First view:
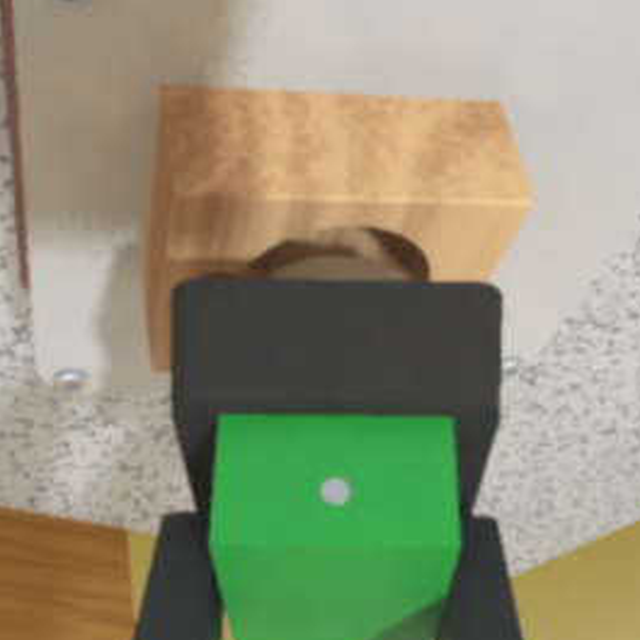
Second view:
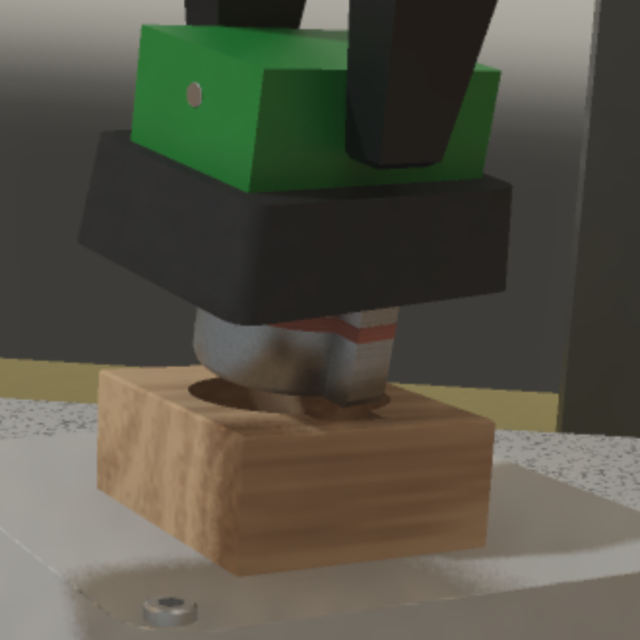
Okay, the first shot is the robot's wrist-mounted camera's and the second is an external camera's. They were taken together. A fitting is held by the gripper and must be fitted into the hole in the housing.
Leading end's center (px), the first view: [335, 314]
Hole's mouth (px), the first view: [330, 294]
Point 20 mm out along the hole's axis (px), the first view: [359, 430]
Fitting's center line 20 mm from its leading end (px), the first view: [334, 453]
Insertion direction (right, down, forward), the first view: [-0.18, -0.88, 0.44]
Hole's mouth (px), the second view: [289, 393]
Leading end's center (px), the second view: [283, 363]
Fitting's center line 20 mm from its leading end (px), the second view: [304, 212]
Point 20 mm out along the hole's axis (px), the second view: [297, 239]
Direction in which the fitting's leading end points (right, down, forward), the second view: [-0.16, 0.90, 0.40]
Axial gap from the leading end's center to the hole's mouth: 0.4 cm
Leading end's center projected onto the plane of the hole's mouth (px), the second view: [282, 394]
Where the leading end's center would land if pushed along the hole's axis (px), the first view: [330, 288]

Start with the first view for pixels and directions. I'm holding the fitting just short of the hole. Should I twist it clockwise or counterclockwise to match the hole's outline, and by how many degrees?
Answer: Clockwise, 13 degrees.

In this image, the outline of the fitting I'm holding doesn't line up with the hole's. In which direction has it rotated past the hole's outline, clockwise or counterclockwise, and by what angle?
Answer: Counterclockwise, 13°.

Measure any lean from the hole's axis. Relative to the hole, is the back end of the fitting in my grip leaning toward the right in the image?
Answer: No

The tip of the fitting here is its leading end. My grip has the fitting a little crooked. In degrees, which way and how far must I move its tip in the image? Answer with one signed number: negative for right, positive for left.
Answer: 10°

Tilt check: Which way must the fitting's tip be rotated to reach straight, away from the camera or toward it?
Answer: The tip must be rotated 4° toward the camera.

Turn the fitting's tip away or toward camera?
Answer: toward
